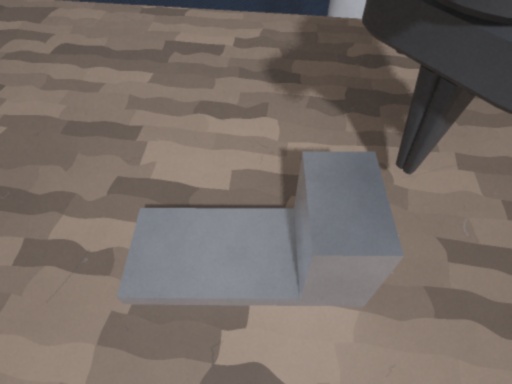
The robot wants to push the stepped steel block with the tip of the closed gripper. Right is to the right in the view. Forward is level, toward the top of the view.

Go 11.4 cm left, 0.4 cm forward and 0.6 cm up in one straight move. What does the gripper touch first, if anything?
Nothing
